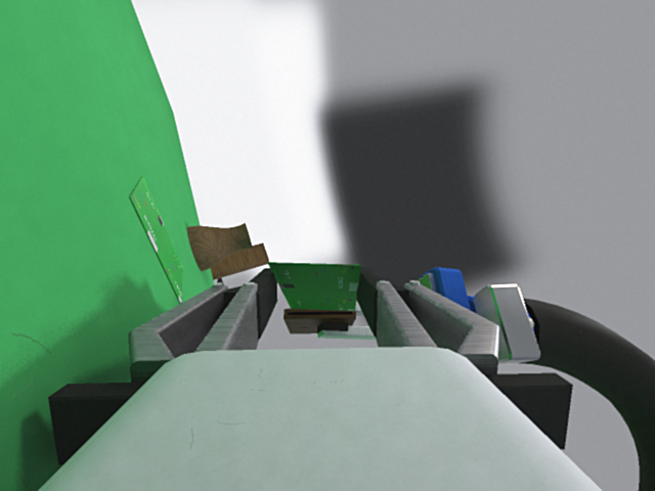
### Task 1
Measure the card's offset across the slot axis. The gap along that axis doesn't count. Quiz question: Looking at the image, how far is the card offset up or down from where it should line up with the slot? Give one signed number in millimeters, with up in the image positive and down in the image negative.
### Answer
+1.3 mm
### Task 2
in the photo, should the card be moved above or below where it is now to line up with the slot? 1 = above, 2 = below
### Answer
2
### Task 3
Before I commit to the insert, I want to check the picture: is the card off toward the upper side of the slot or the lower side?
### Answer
It's off toward the upper side in the picture.
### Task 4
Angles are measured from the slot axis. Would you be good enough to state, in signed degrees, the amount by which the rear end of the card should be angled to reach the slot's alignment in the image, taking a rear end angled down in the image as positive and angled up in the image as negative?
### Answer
+2°
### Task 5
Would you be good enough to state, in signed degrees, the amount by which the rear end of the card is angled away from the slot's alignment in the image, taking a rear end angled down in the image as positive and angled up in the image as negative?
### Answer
-2°
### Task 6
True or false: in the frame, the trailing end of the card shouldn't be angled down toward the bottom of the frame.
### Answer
False
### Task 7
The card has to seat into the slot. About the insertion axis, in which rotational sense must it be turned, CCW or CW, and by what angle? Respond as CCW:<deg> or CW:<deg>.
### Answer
CCW:5
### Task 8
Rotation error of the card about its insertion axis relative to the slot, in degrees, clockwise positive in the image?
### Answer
+5
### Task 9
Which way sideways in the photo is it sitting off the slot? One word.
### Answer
right
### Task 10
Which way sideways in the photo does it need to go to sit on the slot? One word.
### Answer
left
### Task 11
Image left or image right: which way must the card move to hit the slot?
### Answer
Image left
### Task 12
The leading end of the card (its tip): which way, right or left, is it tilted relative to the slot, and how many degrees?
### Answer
Right, 5°
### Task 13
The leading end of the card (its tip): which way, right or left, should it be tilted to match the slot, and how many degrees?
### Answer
Left, 5°
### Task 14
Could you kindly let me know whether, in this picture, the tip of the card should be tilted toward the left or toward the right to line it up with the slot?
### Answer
The tip should be tilted toward the left.
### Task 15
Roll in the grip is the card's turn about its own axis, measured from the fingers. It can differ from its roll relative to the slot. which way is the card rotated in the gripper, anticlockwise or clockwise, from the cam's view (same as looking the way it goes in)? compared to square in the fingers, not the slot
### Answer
clockwise
